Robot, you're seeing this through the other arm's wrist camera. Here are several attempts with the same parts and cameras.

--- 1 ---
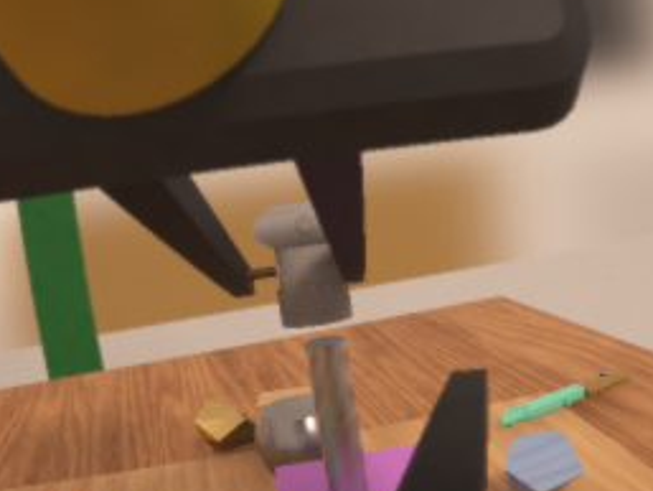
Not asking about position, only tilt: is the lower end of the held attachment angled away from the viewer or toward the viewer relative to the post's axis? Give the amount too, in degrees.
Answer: 4.7 degrees toward

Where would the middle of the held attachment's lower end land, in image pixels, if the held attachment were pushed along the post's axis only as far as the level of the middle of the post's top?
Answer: [320, 338]

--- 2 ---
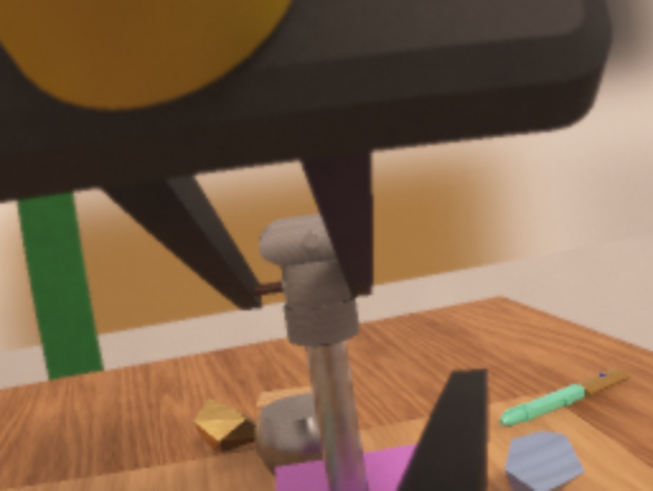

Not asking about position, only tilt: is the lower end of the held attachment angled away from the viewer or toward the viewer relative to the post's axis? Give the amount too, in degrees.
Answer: 0.0 degrees

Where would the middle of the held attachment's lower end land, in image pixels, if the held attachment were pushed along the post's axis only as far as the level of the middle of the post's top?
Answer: [325, 340]

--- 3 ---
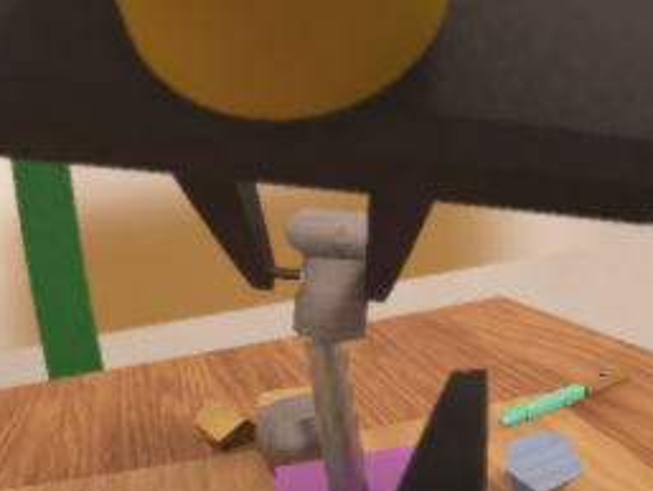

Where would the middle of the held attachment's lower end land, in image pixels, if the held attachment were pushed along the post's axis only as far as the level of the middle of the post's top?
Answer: [330, 340]

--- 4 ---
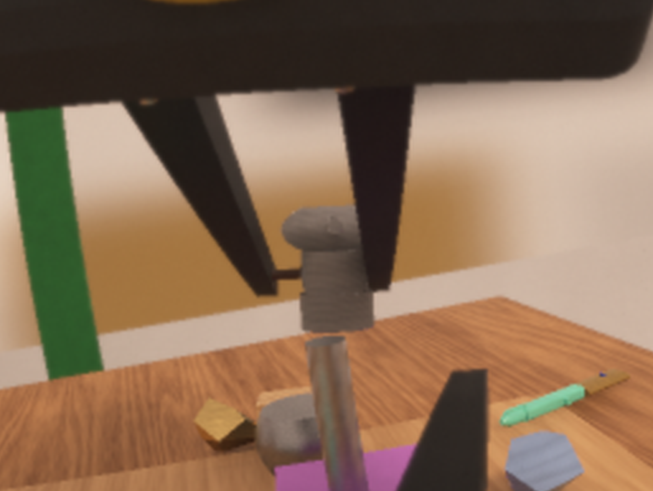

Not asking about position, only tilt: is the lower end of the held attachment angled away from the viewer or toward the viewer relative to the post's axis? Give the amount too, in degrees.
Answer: 5.6 degrees toward

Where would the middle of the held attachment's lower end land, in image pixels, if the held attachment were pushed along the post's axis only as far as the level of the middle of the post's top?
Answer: [339, 340]

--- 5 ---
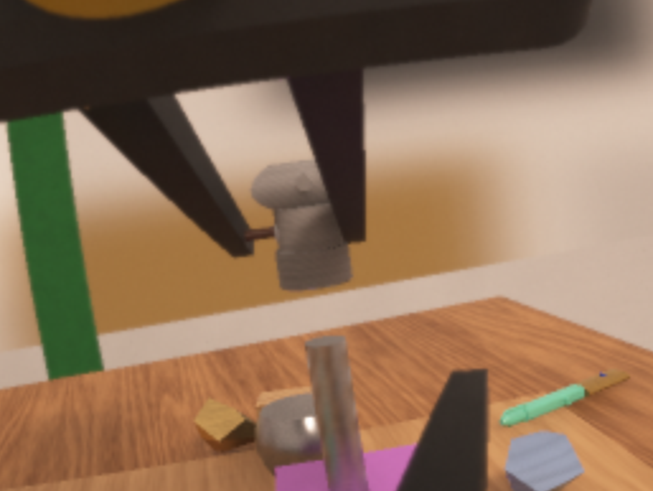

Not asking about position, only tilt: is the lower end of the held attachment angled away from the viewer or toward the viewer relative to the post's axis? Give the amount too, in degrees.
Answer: 0.0 degrees

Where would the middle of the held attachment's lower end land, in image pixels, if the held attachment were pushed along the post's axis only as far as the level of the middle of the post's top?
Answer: [325, 340]

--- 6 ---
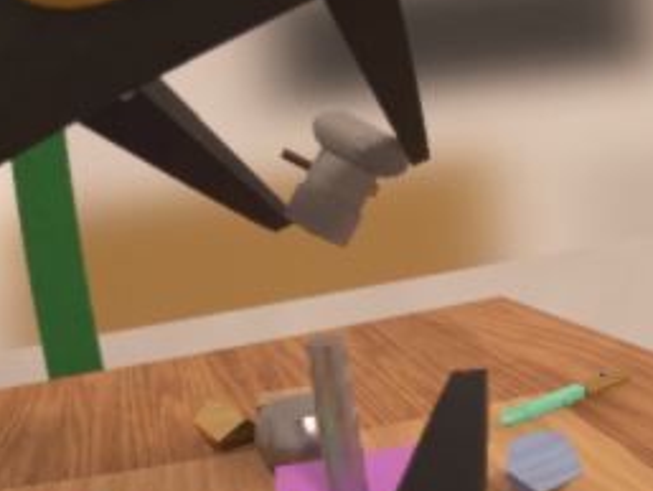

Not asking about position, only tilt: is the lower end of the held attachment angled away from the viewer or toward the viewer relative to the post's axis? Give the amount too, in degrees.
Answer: 0.1 degrees toward

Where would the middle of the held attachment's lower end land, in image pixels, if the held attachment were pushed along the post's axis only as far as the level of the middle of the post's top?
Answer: [329, 334]

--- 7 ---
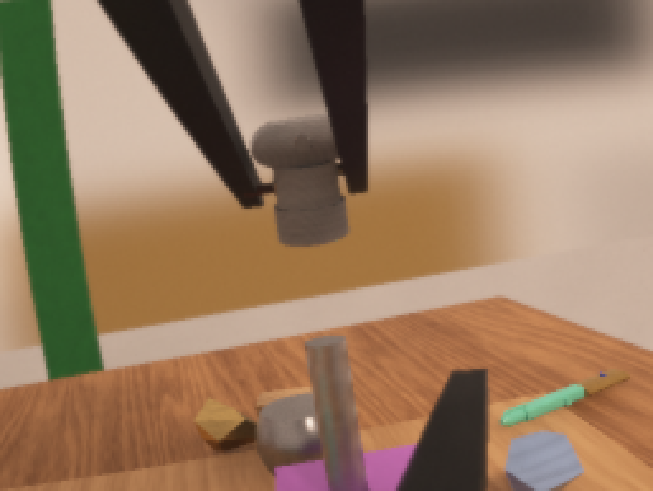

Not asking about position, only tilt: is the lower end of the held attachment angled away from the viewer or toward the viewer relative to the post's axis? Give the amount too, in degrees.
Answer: 8.6 degrees away

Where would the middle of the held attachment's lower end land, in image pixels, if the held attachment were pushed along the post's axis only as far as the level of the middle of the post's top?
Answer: [327, 332]
